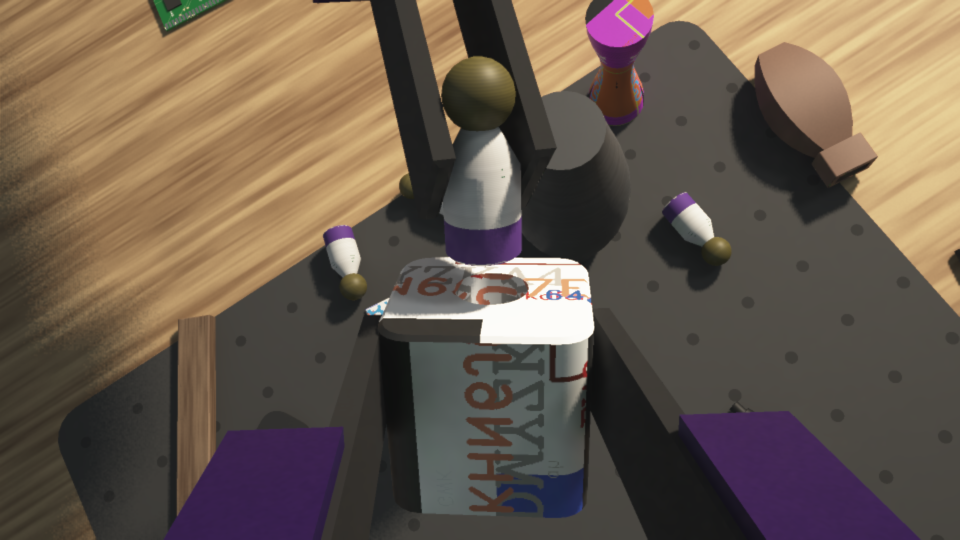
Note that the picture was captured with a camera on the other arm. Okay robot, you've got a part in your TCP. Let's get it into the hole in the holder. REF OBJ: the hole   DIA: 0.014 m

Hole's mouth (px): (491, 288)
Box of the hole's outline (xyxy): [454, 272, 528, 304]
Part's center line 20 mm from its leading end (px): (479, 142)
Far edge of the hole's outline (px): (491, 272)
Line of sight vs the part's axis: 67.1°
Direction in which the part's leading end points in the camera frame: [0.03, 0.91, 0.41]
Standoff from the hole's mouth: 9 mm
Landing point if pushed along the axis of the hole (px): (485, 296)

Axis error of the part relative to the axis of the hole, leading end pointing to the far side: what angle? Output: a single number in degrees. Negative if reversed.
0.2

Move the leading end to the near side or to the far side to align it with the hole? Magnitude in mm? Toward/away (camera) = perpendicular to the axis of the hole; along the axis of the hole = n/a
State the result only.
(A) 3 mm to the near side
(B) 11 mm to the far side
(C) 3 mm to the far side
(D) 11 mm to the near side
C

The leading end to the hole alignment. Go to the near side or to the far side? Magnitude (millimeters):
3 mm to the far side

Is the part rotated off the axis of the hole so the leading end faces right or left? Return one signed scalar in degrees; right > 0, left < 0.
0.4
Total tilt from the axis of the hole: 0.4°
